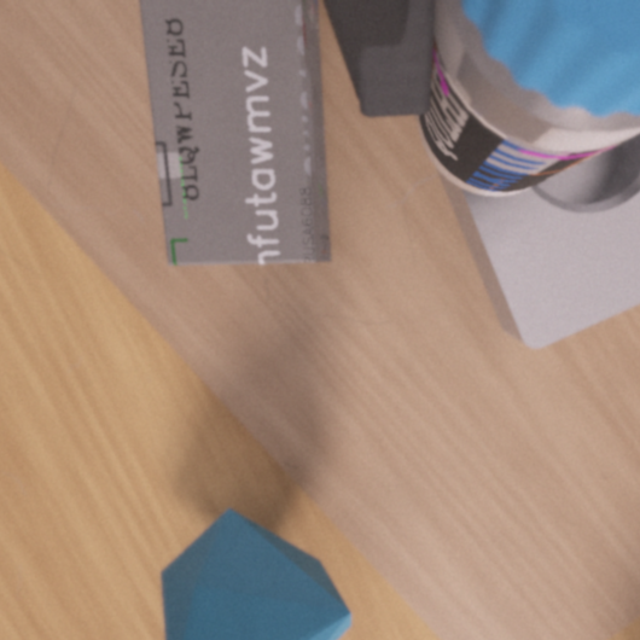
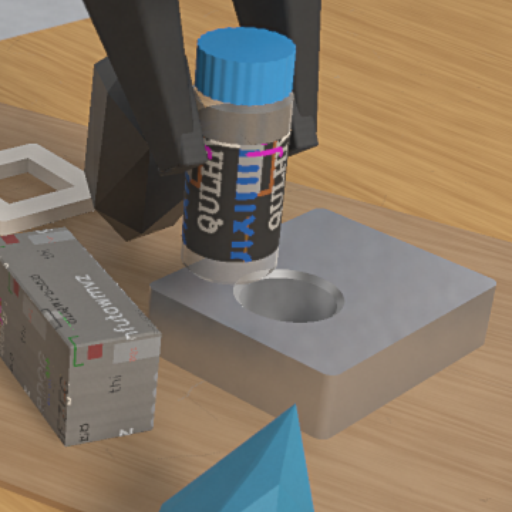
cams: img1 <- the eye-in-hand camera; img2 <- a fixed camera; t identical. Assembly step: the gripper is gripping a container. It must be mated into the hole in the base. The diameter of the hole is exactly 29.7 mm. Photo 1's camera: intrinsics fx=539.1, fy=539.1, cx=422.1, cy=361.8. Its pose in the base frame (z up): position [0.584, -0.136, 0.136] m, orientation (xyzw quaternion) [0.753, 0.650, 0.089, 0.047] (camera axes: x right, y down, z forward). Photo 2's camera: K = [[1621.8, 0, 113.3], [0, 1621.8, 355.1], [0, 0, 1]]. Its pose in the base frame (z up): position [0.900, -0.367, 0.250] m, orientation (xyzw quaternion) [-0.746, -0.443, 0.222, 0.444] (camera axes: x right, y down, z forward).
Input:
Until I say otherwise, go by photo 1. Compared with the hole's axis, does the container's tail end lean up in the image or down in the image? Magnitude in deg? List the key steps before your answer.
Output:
Leading end at (495, 114)
30 mm back along its center line: (538, 51)
If it were straight, that would be at (546, 49)
The difference has a component of 2.9 px down in the image
At about 8.97 px/mm, that's 2.9 / 8.97 = 0.3 mm
Its tail end leans asin(0.3 / 30) = 1° that way, so its leading end points up in the image
=> 1° down

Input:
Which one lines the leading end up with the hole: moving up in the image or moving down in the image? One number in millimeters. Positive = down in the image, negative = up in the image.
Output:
-1.3

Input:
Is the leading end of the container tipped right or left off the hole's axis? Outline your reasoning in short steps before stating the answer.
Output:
Leading end at (495, 114)
30 mm back along its center line: (538, 51)
If it were straight, that would be at (546, 49)
The difference has a component of 8.1 px left
At about 8.07 px/mm, that's 8.1 / 8.07 = 1.0 mm
Its tail end leans asin(1.0 / 30) = 2° that way, so its leading end points right
=> right
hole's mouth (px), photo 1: (590, 128)
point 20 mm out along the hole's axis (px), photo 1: (635, 99)
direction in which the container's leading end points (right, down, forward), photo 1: [-0.04, -0.20, 0.98]
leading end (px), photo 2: (228, 264)
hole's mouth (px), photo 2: (288, 295)
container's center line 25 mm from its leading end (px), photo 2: (234, 187)
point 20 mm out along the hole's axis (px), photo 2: (296, 235)
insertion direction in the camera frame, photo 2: [-0.06, 0.86, 0.51]
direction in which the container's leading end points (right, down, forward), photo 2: [-0.03, 0.85, 0.53]
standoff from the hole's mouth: 14.2 mm
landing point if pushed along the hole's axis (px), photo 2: (223, 307)
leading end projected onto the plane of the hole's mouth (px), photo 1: (481, 132)
